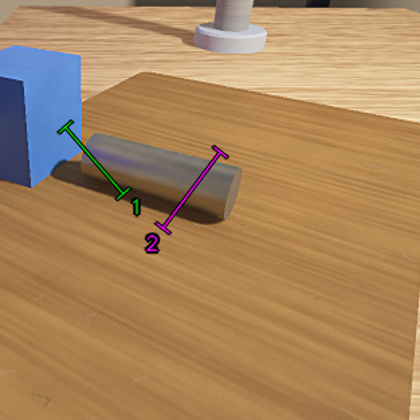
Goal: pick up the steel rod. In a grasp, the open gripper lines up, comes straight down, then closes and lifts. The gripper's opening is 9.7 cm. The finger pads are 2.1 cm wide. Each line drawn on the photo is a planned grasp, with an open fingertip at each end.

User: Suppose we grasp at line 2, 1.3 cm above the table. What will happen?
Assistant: It's held firmly, and lifts cleanly.
